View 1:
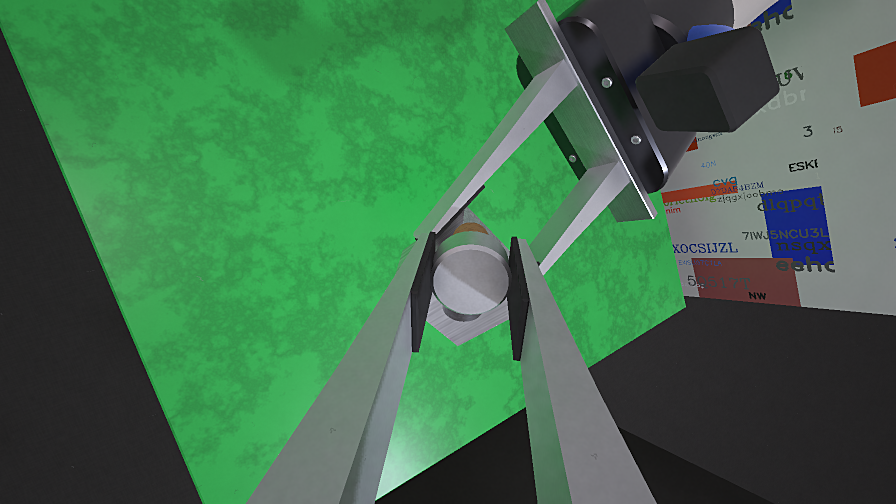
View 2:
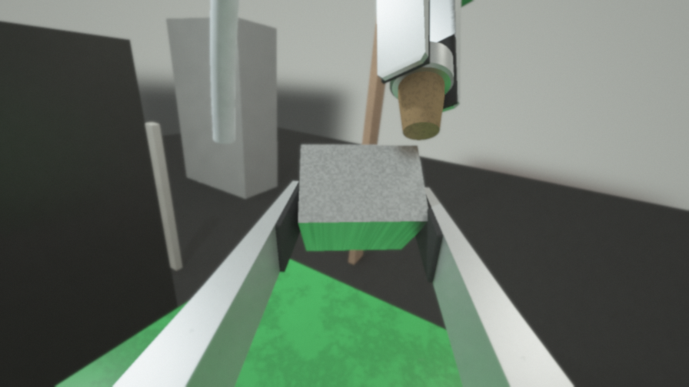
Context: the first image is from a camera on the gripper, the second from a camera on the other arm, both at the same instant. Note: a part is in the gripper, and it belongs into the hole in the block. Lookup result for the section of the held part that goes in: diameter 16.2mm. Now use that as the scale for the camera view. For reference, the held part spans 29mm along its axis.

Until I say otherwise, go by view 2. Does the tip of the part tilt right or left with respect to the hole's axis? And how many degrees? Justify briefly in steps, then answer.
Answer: Tip at [420, 131]
20 mm back along its center line: [420, 83]
If it were straight, that would be at [413, 88]
The difference has a component of 6.9 px right
At about 2.77 px/mm, that's 6.9 / 2.77 = 2.5 mm
Its rear end leans asin(2.5 / 20) = 7° that way, so its tip points left
Final answer: left, 7 degrees
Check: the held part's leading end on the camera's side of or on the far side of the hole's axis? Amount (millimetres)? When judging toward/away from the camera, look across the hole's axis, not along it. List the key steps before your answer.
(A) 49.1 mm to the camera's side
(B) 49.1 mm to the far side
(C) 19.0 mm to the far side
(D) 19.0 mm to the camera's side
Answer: View 2: tip at [420, 131], hole at [346, 171]
View 1: tip at [470, 239], hole at [462, 307]
Let g be the gap along the axis, d the offset away from view 2's camera, and s the offset to the right in view 2
s ≈ 29.4 mm
In view 2 it looks 12.8 mm out along the axis: 0.88 g - 0.48 d + 0.07 s = 12.8
In view 1 it looks 0.9 mm across the axis (right is positive): -0.85 d - 0.52 s = 0.9
Solving: g = 1.8 mm, d = -19.0 mm
Final answer: D
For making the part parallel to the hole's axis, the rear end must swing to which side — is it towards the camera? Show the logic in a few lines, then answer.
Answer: Tip at [420, 131]
20 mm back along its center line: [420, 83]
If it were straight, that would be at [413, 88]
The difference has a component of 4.2 px towards the camera
At about 2.01 px/mm, that's 4.2 / 2.01 = 2.1 mm
Its rear end leans asin(2.1 / 20) = 6° that way, so its tip points away from the camera
Final answer: no
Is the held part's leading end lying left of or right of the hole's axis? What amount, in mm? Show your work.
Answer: Tip at [420, 131], hole at [346, 171]
Gap along the axis ≈ 2.0 mm
Pushed straight in, it lands at [421, 136]
Its miss has a component of 77.6 px right
Scale that way ≈ 2.64 px/mm
Offset = 77.6 / 2.64 = 29.4 mm
Final answer: right, 29.4 mm
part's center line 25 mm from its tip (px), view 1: [470, 275]
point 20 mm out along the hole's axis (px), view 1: [459, 346]
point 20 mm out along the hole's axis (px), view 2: [344, 132]
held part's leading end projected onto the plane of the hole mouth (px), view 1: [470, 235]
